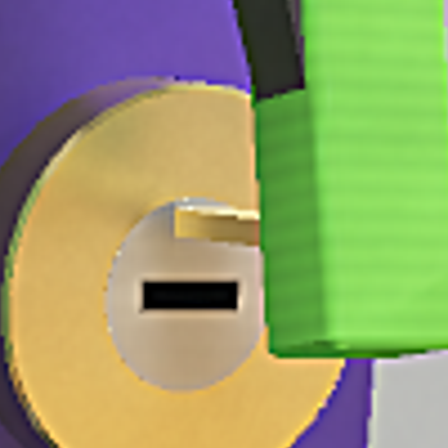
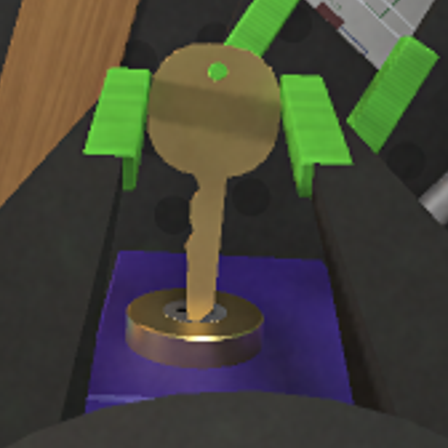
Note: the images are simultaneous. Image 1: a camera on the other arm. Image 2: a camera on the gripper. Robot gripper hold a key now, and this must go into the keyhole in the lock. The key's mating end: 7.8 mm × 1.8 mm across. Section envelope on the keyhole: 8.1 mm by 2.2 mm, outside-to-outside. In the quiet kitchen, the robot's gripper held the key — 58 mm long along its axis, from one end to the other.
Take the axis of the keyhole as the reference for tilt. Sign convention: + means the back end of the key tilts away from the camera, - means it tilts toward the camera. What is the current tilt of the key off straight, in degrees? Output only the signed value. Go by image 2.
-3

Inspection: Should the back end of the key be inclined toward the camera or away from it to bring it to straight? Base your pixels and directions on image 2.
The back end should be inclined 3° away from the camera.

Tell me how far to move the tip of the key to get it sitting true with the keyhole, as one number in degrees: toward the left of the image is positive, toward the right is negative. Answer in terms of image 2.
-3°

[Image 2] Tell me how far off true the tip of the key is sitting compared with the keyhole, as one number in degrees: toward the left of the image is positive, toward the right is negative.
3°

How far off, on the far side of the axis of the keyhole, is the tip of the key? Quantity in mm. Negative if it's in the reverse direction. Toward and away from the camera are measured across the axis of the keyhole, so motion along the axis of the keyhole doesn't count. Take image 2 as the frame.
-5.3

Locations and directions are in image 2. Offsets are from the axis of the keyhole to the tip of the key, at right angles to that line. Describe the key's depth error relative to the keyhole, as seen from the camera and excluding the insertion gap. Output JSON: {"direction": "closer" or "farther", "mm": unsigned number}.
{"direction": "closer", "mm": 5.3}
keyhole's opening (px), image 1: (190, 294)
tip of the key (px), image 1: (201, 220)
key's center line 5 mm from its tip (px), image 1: (238, 225)
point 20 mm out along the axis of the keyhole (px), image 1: (353, 335)
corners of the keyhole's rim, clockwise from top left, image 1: (141, 279), (239, 279), (237, 310), (139, 310)
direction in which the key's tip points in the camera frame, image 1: [-0.49, -0.07, 0.87]
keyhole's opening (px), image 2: (195, 311)
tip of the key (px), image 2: (193, 318)
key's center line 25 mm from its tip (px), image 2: (205, 202)
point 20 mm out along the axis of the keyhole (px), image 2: (200, 218)
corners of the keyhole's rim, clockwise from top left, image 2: (176, 308), (213, 310), (214, 313), (176, 311)
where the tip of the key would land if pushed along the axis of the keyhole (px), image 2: (193, 320)
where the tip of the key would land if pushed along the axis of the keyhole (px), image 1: (199, 220)
